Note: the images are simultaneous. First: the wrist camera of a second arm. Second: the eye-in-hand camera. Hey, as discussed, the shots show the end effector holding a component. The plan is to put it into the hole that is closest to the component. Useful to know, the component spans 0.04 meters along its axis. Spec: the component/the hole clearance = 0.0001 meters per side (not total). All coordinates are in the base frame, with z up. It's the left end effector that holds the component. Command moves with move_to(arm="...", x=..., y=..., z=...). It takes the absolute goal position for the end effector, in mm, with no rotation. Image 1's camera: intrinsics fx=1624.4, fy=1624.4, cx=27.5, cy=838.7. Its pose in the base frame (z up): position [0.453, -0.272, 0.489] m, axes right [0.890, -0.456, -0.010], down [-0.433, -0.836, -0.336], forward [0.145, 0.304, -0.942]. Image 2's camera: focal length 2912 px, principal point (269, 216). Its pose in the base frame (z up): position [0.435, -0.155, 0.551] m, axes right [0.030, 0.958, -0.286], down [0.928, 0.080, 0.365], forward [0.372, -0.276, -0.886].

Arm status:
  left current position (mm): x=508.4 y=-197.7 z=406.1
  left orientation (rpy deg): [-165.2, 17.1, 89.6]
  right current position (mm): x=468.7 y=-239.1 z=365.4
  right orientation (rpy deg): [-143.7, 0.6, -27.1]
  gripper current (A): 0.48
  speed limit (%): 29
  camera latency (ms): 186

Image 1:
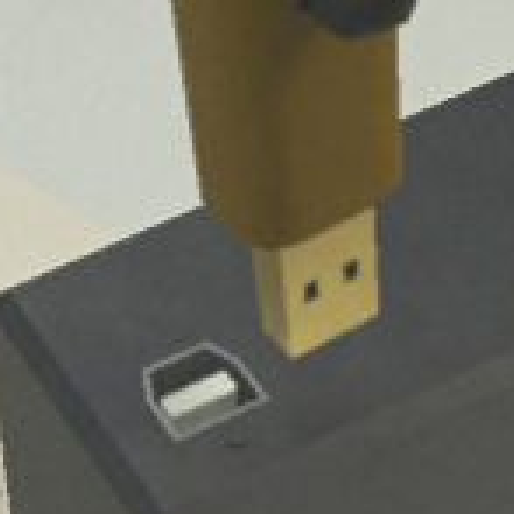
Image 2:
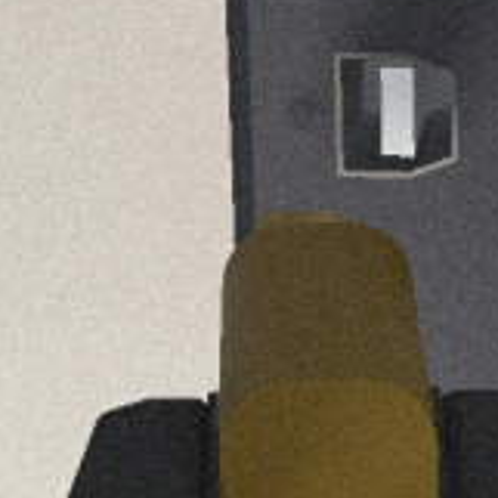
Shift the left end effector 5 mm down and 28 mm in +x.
move_to(arm="left", x=536.4, y=-197.7, z=401.1)

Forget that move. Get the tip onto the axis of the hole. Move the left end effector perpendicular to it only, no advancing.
move_to(arm="left", x=500.7, y=-193.1, z=405.5)
